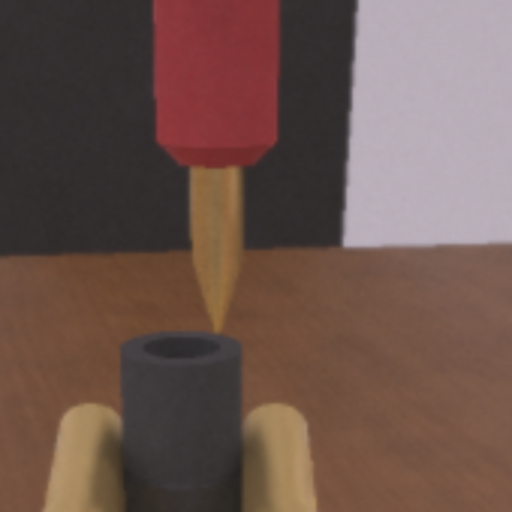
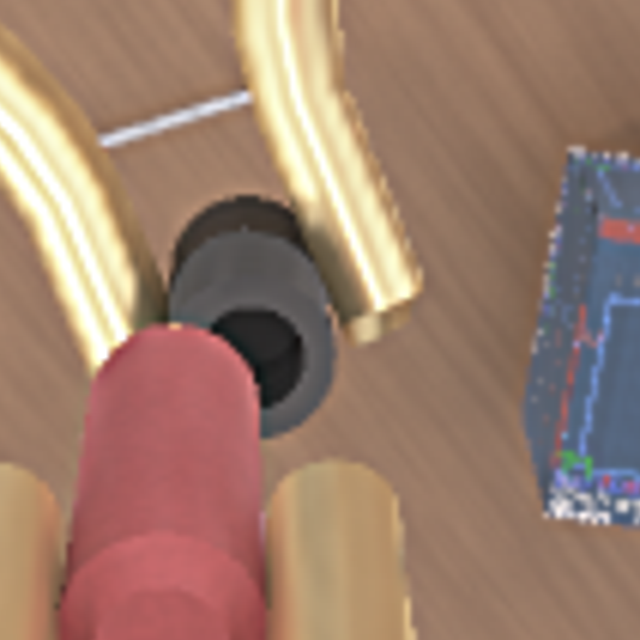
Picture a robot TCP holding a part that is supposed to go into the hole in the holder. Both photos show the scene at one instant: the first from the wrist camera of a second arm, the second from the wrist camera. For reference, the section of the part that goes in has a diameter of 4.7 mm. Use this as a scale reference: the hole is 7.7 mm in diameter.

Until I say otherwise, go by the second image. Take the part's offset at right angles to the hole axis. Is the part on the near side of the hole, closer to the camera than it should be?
Yes

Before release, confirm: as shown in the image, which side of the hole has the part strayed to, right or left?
Left

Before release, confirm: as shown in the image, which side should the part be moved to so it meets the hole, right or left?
Right
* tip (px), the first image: (217, 331)
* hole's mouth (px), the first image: (181, 347)
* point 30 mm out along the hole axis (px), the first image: (176, 28)
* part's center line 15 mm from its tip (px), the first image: (217, 170)
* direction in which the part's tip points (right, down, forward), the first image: [0.01, 0.94, 0.35]
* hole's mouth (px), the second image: (251, 358)
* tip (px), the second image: (176, 328)
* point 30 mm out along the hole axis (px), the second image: (258, 506)
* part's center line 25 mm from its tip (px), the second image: (171, 444)
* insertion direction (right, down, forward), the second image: [-0.02, -0.39, 0.92]
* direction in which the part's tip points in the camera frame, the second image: [-0.02, -0.38, 0.92]
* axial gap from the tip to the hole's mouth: 3.0 mm
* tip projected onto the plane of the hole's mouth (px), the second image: (177, 316)
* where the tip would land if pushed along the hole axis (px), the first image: (217, 361)

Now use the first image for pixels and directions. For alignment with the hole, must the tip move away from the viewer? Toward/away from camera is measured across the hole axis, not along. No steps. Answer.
yes

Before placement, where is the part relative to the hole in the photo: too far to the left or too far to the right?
It's too far to the right.

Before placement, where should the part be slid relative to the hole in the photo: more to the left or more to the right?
It should be slid more to the left.
